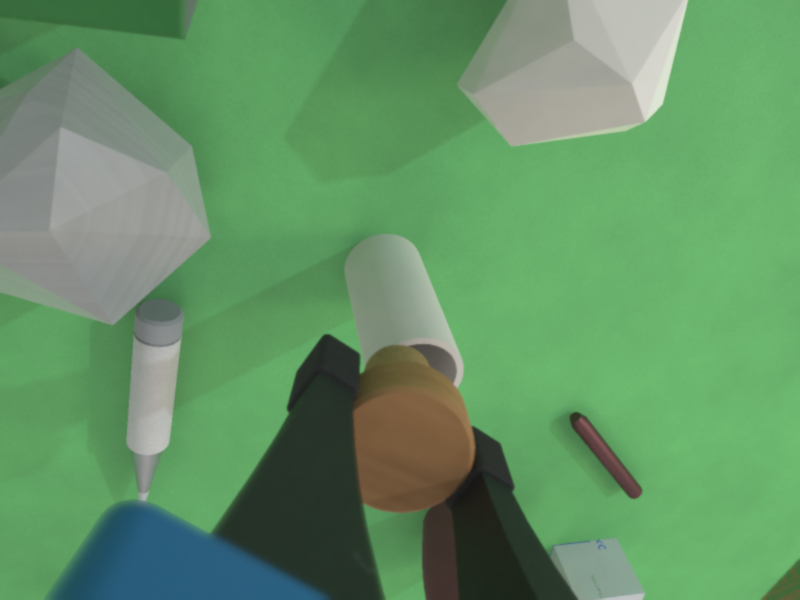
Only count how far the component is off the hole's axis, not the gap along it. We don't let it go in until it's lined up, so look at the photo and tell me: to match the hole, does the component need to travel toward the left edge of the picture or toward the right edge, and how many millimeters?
Toward the right edge, 4.5 mm
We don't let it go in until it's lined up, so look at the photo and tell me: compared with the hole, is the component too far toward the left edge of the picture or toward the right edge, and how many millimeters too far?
Toward the left edge, 4.5 mm
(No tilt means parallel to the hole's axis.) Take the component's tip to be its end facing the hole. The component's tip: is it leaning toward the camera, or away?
away
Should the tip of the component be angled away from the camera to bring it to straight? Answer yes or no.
no
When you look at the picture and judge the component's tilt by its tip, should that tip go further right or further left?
The tip should go further left.
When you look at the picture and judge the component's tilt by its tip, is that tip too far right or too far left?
The tip is too far right.
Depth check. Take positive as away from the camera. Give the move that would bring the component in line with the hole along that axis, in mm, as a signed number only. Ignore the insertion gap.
+5.3
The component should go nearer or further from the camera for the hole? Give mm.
Further, 5.3 mm.
